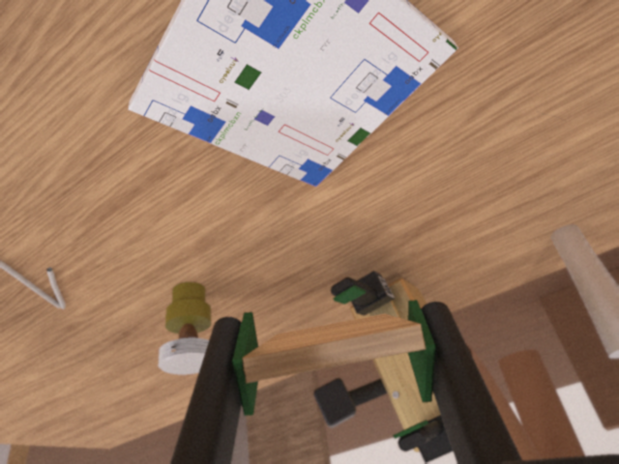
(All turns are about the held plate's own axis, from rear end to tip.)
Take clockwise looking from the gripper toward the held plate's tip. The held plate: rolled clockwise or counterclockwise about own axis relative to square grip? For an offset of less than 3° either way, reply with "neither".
Counterclockwise
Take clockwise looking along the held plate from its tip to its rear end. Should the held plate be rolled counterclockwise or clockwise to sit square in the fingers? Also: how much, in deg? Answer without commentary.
6° counterclockwise
